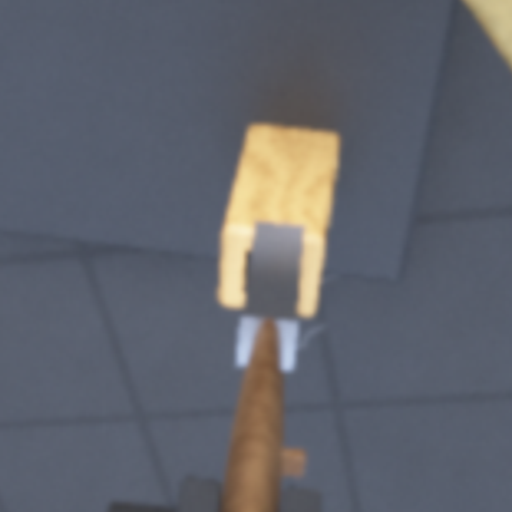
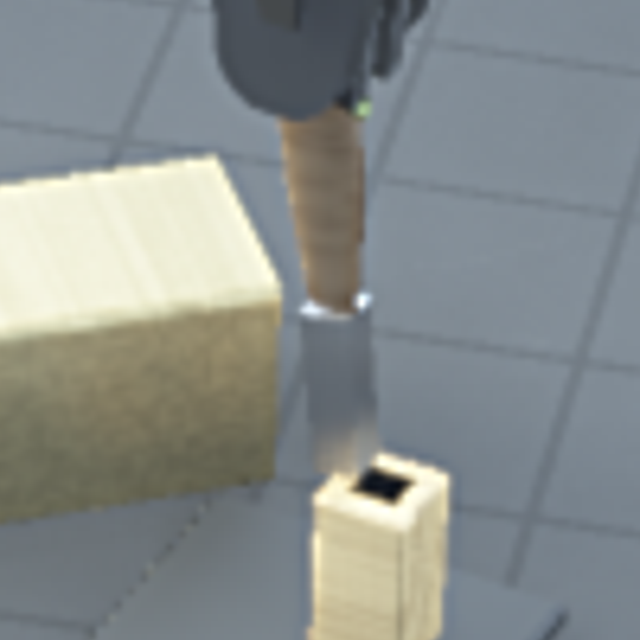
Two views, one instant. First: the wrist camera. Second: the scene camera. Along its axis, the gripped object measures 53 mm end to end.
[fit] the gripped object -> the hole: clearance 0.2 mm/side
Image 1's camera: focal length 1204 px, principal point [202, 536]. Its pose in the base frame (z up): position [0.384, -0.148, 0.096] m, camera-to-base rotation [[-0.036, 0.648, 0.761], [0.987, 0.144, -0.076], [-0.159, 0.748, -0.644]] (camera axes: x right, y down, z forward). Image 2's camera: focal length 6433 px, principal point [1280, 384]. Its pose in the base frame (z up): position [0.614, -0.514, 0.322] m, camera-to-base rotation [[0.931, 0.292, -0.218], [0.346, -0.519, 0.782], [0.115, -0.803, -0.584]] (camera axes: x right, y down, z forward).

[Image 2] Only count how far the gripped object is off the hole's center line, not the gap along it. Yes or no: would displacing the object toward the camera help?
Yes

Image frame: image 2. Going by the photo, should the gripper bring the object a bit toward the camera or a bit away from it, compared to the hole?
A bit toward the camera, 2 mm.

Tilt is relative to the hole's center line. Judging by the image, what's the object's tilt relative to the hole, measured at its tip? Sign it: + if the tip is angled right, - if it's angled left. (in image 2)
6°

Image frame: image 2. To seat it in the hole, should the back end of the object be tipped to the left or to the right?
right

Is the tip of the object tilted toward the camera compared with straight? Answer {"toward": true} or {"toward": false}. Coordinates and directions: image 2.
{"toward": true}

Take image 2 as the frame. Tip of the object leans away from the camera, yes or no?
No
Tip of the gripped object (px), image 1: [277, 244]
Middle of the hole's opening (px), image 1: [269, 274]
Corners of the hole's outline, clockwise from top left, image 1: [244, 249], [298, 256], [293, 299], [241, 292]
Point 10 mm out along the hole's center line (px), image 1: [253, 356]
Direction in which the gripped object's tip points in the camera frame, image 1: [0.10, -0.66, 0.74]
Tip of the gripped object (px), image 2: [346, 465]
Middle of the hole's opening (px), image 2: [382, 486]
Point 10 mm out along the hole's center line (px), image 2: [387, 381]
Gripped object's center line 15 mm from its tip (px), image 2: [333, 296]
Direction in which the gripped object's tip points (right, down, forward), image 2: [-0.01, 0.86, 0.50]
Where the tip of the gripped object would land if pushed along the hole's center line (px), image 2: [346, 470]
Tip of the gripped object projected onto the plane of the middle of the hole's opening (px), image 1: [278, 240]

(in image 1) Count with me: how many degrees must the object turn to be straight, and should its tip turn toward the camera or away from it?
8 degrees, toward the camera.
